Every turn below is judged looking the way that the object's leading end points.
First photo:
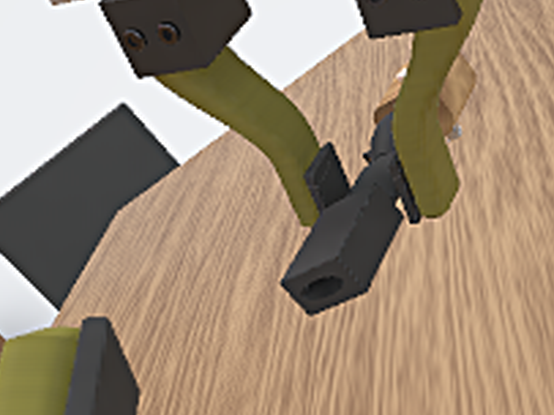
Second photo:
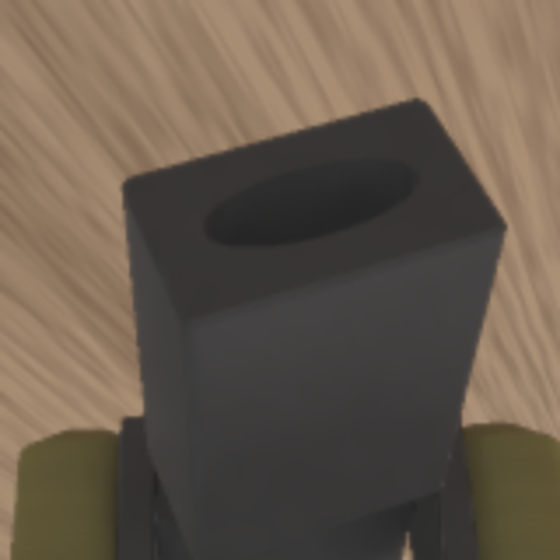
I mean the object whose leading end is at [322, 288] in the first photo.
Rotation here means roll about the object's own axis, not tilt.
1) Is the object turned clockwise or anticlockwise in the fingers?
Clockwise
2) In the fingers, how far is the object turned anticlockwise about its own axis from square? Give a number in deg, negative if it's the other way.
-20
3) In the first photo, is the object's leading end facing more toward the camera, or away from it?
Toward
